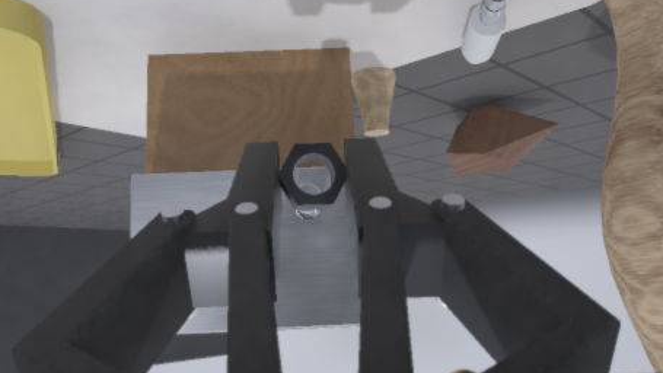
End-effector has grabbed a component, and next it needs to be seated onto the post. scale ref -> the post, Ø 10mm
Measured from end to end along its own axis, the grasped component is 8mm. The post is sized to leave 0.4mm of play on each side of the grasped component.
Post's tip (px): (307,198)
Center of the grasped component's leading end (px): (310,179)
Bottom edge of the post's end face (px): (307,213)
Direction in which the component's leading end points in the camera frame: [-0.12, 0.23, 0.97]
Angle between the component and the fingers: 39°
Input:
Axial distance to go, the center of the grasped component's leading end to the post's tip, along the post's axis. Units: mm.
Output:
Unclear when looking along the axis: roughly 16 to 37 mm. A look from the side would settle it.
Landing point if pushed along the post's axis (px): (311,198)
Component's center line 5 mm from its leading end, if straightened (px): (310,176)
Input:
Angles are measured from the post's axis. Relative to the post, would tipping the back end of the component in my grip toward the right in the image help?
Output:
No
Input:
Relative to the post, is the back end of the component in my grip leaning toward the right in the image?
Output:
Yes
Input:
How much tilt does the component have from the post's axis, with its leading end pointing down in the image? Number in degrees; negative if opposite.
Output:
1
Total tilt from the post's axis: 6°
